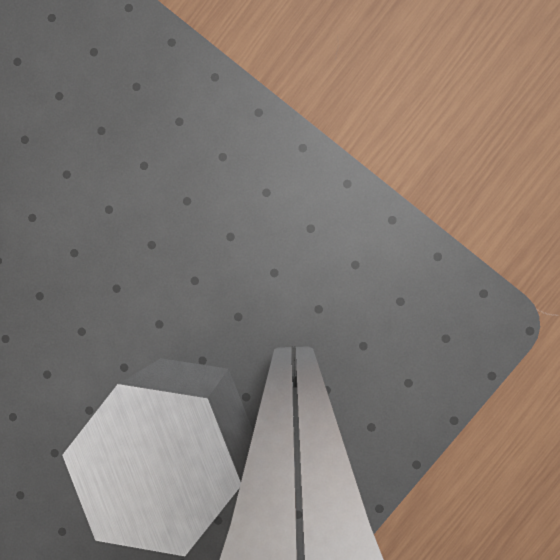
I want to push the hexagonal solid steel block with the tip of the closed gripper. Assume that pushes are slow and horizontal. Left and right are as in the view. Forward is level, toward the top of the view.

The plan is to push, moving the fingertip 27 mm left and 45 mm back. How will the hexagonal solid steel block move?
It slides, and turns clockwise by about 45° (seen from above).

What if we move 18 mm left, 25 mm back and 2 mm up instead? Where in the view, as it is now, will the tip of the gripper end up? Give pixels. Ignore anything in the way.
(245, 421)
